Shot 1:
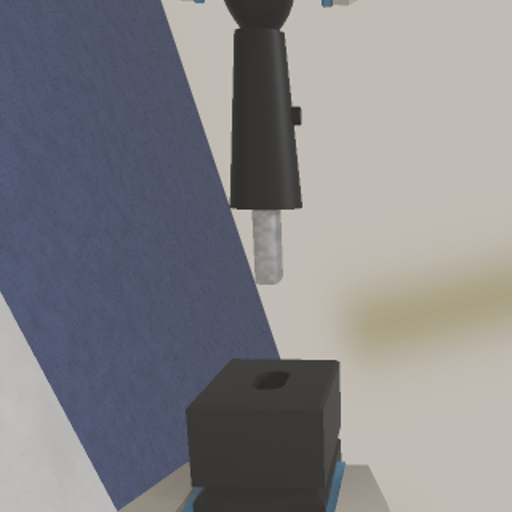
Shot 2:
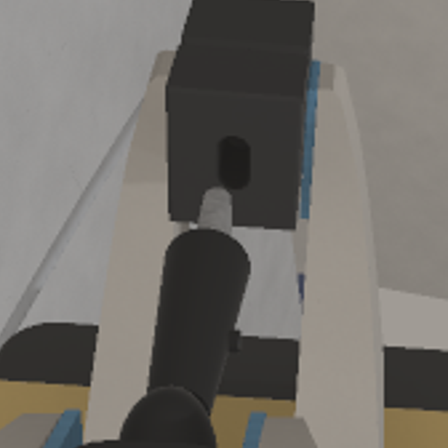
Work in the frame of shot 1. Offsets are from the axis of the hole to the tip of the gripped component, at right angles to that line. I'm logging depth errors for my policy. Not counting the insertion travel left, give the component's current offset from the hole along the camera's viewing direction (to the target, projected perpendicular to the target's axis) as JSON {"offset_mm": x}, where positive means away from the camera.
{"offset_mm": 2.2}
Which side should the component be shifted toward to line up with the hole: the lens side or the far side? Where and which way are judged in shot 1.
the lens side
